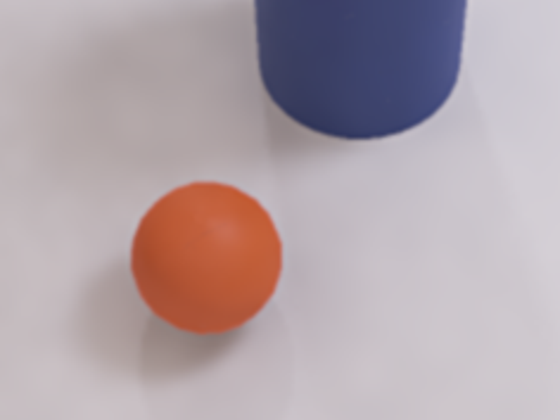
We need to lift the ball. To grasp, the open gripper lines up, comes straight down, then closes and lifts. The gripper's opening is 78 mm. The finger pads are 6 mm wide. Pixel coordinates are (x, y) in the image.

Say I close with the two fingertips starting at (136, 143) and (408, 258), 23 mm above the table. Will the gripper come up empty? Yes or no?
Yes
